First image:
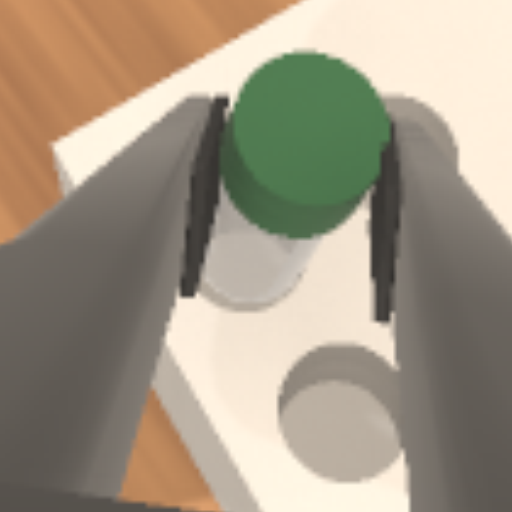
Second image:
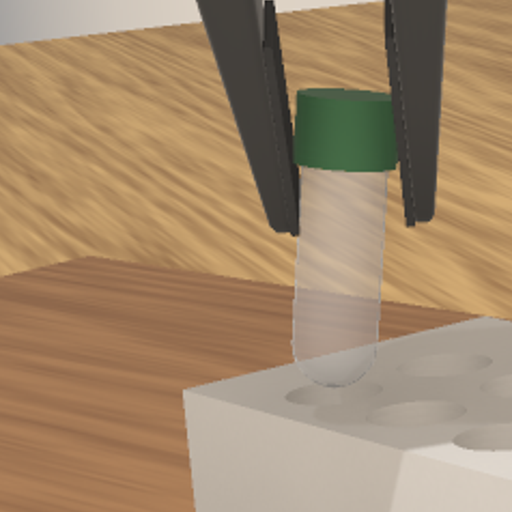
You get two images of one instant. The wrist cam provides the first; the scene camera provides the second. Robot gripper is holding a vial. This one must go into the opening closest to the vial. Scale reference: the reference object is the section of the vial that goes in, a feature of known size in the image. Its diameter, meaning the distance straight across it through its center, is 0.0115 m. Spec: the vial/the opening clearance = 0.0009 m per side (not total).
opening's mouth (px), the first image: (243, 247)
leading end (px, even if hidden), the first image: (242, 259)
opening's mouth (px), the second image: (333, 392)
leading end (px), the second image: (332, 386)
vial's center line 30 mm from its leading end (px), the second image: (345, 163)
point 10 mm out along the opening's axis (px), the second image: (327, 320)
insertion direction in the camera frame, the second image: [0.08, 0.96, 0.28]
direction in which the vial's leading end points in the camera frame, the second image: [-0.06, 0.97, 0.24]
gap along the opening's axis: 1.4 mm
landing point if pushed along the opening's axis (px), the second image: (333, 395)
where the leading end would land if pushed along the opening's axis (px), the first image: (242, 262)
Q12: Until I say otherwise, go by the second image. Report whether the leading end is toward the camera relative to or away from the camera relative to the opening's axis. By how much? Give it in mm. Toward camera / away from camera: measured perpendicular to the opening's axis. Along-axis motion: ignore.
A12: toward, 1.6 mm
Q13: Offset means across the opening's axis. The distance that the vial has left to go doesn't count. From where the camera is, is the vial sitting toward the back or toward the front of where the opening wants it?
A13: front
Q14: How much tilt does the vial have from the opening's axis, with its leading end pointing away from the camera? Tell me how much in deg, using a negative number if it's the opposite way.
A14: -1.6
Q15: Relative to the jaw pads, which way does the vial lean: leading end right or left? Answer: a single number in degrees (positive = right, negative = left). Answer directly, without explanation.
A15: -8.3
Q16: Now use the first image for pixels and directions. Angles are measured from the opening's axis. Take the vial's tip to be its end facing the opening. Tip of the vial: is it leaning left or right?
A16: Left.
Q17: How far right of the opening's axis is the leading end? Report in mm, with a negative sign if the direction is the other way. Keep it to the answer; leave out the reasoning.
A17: -0.1
